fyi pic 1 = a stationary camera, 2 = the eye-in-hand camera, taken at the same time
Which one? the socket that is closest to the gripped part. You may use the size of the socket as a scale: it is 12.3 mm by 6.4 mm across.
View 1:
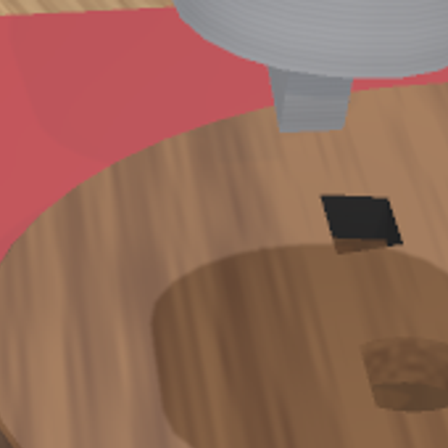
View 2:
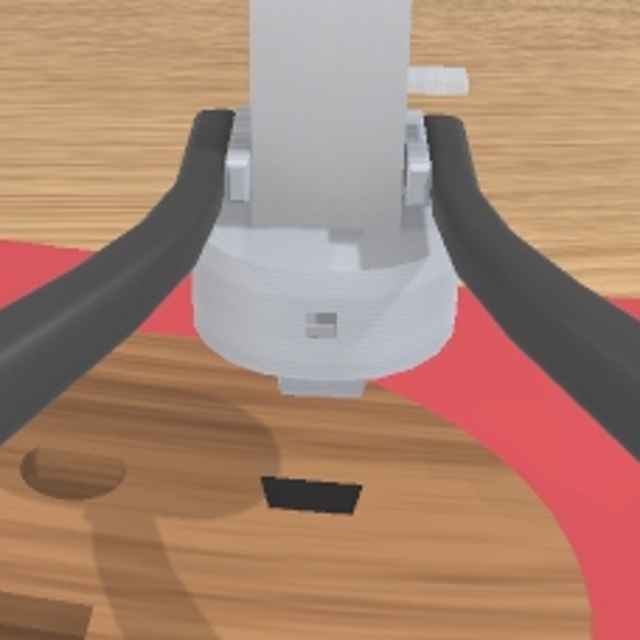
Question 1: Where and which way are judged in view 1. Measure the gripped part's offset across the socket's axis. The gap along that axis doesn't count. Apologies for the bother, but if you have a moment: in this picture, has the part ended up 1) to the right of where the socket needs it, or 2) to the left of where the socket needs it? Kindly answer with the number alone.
2

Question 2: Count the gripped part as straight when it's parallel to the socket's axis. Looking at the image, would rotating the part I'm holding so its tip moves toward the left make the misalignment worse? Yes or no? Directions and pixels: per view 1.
Yes

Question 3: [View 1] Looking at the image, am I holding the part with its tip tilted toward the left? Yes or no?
Yes

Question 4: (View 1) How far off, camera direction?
0.9 mm too close to the camera.

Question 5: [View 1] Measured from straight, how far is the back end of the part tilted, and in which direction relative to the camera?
3°, toward the camera

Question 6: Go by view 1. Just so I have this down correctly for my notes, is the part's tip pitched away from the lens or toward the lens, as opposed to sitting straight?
Away
